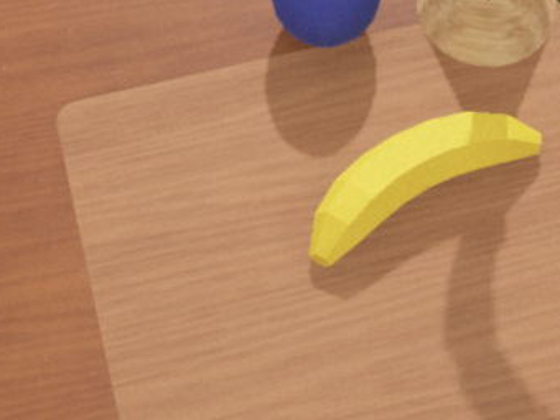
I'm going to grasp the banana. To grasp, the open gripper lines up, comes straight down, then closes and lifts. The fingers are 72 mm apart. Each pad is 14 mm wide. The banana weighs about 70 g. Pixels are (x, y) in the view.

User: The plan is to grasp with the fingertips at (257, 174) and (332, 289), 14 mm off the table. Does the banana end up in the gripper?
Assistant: No
